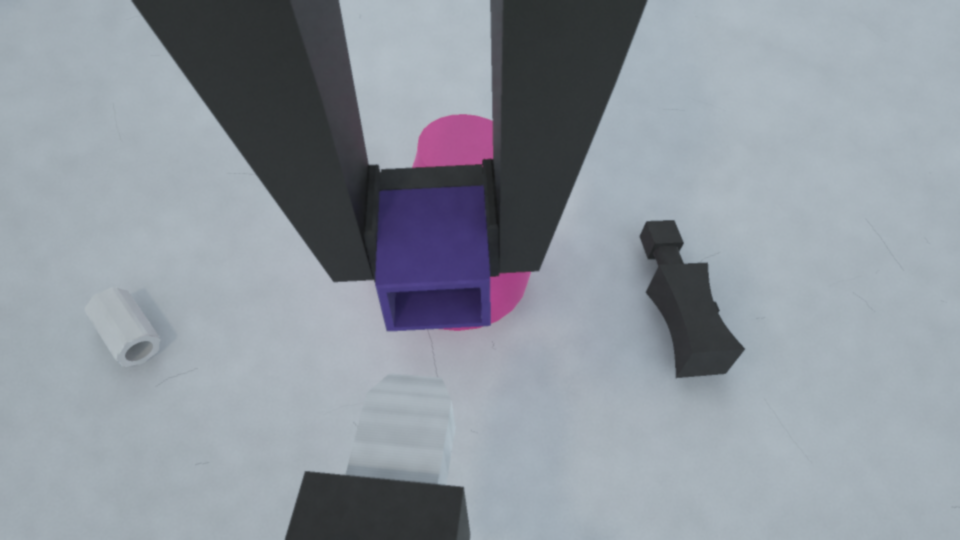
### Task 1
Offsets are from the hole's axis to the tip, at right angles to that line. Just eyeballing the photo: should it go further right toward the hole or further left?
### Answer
It should go further right.
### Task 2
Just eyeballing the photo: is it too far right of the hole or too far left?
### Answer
It's too far left.
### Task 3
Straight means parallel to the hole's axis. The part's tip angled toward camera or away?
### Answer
away
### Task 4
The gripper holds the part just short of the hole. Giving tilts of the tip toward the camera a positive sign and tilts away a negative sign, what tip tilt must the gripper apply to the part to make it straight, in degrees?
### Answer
+2°
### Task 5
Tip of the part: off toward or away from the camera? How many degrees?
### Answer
Away, 2°
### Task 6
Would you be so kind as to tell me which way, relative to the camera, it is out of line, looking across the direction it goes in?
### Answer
Away from the camera
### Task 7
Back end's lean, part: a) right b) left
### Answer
b
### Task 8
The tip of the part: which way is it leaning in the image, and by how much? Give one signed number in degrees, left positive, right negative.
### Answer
-10°
